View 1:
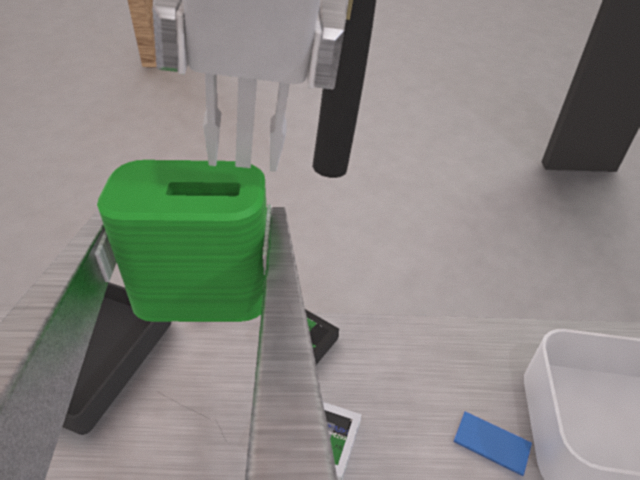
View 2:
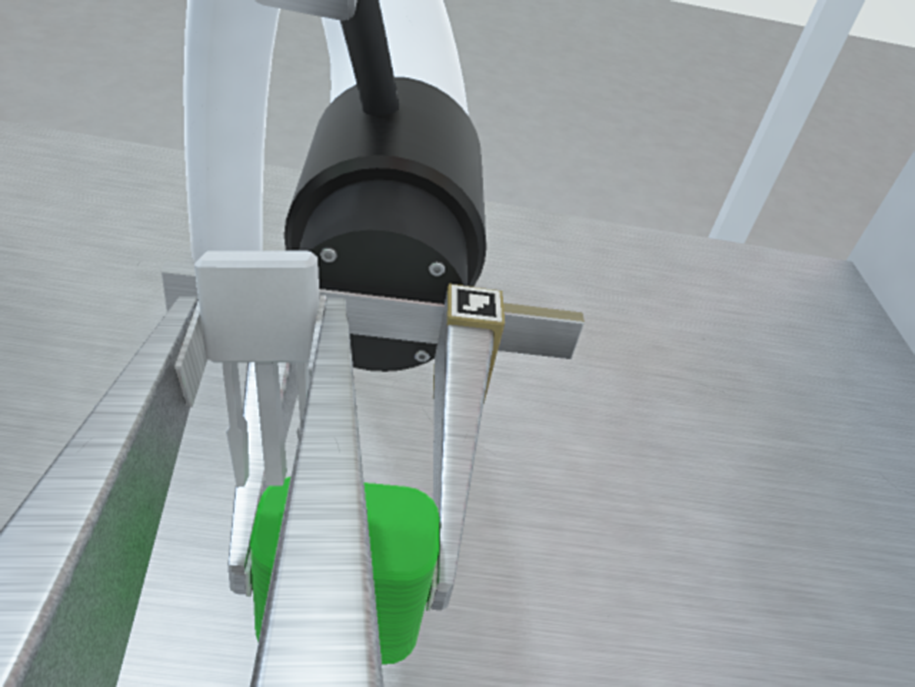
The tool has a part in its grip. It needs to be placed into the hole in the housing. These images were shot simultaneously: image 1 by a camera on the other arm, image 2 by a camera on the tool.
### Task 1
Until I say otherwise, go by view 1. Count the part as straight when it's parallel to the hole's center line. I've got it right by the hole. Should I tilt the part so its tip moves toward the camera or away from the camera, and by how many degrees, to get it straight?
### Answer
Tip toward the camera, 19.3°

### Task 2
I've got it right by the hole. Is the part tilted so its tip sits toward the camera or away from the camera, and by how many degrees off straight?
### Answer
Tip away from the camera, 19.3°

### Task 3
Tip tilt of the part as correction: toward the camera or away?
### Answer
As correction, the tip should be tilted 19.3° toward the camera.

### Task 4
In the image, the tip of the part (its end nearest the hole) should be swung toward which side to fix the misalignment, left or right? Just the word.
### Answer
right

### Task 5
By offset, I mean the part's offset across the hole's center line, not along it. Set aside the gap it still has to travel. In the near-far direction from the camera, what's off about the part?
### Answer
It's too near the camera.

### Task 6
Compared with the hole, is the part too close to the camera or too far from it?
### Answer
Too close

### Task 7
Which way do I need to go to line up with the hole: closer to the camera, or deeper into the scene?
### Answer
Deeper into the scene.

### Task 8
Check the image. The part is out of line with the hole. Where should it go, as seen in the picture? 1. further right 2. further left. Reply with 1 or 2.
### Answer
2

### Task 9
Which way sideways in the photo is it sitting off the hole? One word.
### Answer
right

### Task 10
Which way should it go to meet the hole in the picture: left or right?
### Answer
Left
